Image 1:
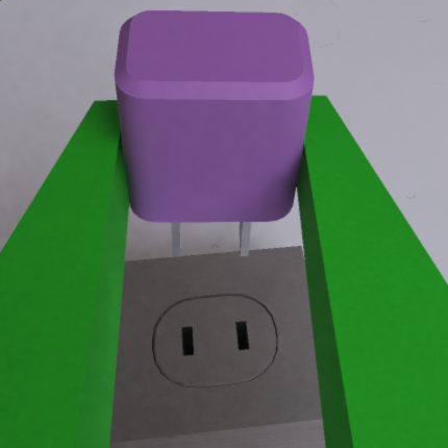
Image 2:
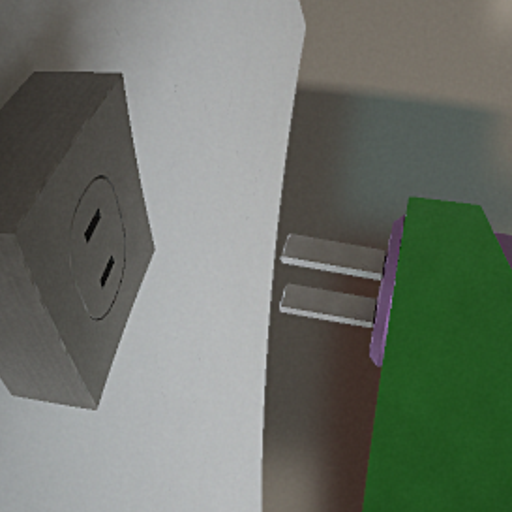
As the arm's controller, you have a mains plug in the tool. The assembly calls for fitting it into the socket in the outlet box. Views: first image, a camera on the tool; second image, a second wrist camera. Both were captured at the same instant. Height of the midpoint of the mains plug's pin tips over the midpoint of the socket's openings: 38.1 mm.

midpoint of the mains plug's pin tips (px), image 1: (210, 243)
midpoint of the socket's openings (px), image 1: (215, 338)
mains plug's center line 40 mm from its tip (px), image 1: (214, 95)
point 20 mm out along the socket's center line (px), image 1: (212, 290)
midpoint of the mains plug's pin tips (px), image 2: (283, 273)
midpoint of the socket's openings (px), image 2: (100, 249)
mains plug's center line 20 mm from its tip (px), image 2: (388, 291)
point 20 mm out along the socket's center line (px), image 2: (192, 258)
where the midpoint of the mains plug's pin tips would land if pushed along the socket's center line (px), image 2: (97, 254)
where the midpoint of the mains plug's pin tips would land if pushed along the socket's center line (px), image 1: (215, 343)
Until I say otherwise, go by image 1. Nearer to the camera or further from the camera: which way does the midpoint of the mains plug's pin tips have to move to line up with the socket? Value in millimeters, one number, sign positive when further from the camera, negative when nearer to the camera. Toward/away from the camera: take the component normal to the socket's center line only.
1
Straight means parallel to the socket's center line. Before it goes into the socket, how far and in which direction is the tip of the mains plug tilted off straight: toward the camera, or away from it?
3° away from the camera
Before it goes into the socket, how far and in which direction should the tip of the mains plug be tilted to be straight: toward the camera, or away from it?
3° toward the camera
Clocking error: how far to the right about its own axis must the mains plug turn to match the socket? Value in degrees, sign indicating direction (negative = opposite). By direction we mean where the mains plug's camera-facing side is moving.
4
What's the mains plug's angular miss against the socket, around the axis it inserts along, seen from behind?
4 degrees clockwise
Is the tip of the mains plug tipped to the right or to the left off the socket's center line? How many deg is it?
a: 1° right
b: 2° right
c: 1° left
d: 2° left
d
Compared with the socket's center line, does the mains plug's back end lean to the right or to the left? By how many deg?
right, 2°
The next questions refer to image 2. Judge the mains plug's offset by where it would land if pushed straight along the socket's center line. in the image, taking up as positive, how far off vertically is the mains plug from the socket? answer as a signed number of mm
-1 mm
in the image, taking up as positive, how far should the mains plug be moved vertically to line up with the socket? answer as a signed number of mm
+1 mm
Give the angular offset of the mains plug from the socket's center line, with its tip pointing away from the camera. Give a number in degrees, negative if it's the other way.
1
